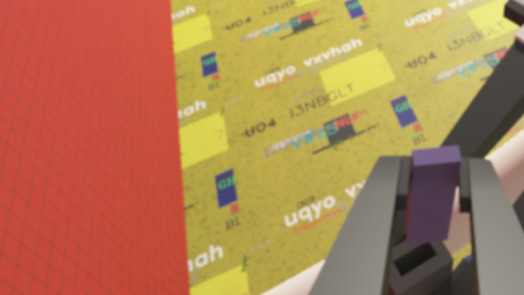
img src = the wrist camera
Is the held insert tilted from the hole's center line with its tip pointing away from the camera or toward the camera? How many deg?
Toward, 2°
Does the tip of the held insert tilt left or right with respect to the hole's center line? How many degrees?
Left, 1°
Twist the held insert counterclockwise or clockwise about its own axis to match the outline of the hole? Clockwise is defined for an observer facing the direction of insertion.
Counterclockwise
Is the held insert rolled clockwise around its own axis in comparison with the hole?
Yes
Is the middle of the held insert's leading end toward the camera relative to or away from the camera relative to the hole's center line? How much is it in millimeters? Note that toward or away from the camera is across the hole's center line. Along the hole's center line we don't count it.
Away, 4.2 mm
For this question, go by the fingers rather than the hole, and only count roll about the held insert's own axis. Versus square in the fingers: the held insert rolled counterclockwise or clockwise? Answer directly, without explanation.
Counterclockwise
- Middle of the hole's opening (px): [415, 258]
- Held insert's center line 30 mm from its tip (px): [433, 176]
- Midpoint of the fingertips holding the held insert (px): [434, 163]
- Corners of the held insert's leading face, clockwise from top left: [405, 229], [444, 225], [447, 240], [407, 245]
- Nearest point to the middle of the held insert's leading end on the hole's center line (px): [415, 249]
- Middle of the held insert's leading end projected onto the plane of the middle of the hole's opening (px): [425, 244]
